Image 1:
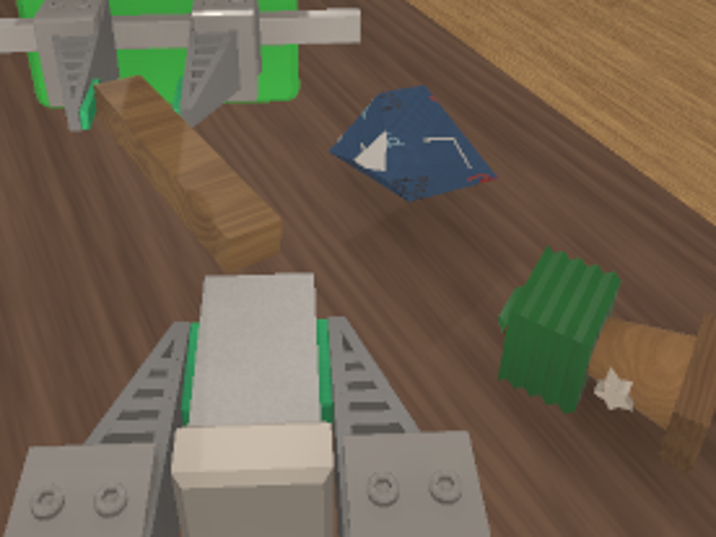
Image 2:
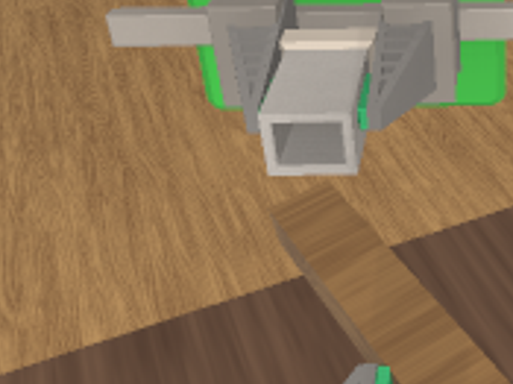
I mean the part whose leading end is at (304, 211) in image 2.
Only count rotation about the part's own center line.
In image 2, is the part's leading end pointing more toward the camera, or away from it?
away
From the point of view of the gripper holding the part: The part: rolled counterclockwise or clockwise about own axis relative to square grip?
counterclockwise
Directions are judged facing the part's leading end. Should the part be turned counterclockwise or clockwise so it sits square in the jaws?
counterclockwise
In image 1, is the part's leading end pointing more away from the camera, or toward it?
toward
